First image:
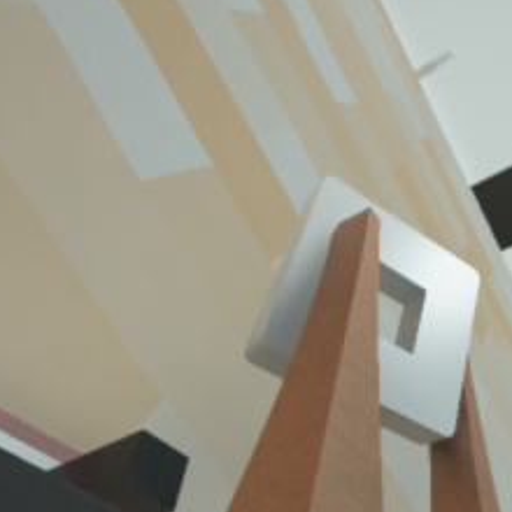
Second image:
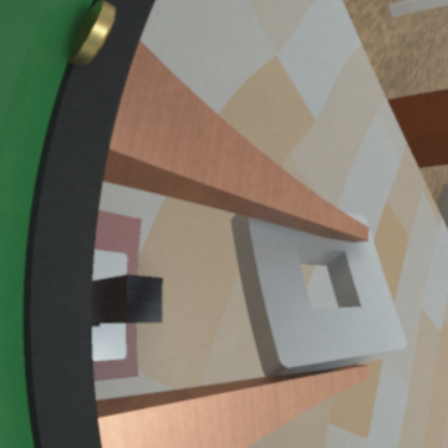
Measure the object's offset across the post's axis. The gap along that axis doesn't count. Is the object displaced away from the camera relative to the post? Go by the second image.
Yes

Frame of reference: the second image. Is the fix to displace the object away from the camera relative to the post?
No

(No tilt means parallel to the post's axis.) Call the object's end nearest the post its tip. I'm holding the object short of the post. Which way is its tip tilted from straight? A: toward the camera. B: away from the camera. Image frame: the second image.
B

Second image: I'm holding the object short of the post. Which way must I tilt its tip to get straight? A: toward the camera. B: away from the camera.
A

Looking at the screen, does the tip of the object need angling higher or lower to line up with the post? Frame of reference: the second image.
Higher

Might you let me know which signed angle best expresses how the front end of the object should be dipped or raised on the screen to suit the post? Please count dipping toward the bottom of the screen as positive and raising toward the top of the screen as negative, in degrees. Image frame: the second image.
-23.2°

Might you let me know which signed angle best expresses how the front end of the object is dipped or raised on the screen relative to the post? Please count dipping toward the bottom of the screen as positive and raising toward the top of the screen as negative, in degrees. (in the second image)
+23.2°
